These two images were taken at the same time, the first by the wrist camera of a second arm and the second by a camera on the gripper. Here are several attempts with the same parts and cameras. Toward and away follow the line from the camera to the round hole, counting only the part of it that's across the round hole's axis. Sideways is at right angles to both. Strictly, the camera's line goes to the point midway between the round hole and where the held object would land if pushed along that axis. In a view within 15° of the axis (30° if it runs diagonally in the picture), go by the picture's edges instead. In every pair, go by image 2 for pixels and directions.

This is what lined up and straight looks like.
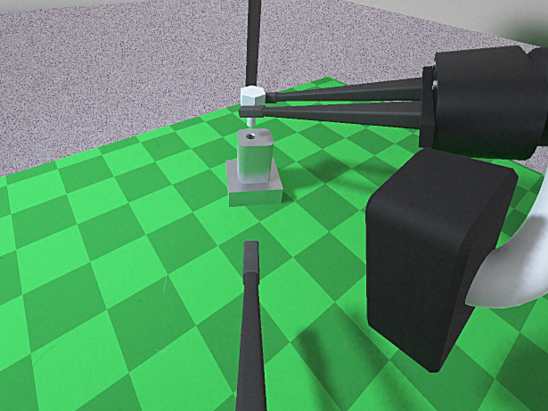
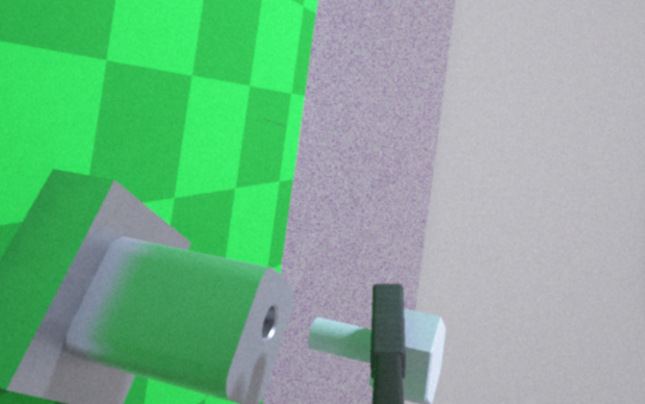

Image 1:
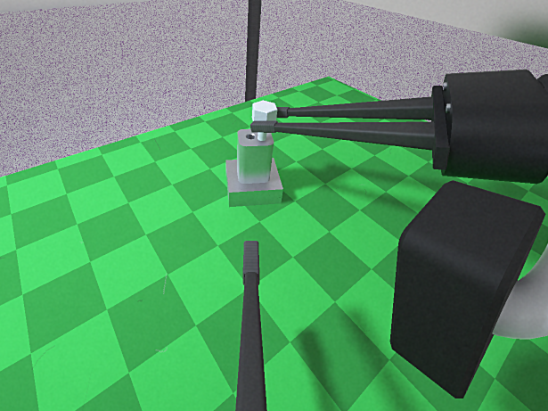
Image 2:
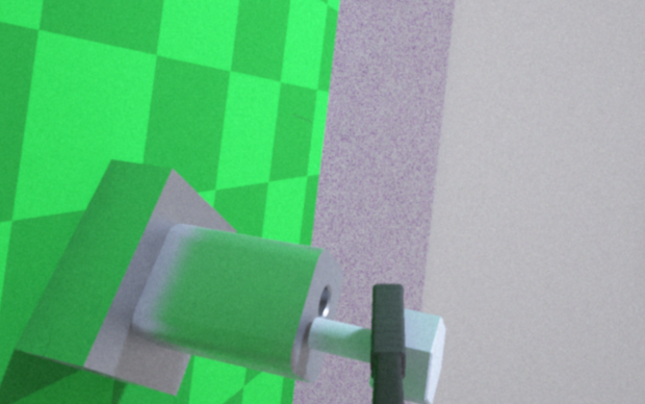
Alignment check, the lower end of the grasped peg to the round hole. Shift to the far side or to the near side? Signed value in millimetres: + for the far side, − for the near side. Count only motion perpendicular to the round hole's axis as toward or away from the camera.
7
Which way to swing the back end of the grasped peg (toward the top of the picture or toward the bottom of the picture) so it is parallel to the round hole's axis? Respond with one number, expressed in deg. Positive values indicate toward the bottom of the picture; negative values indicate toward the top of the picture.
-1
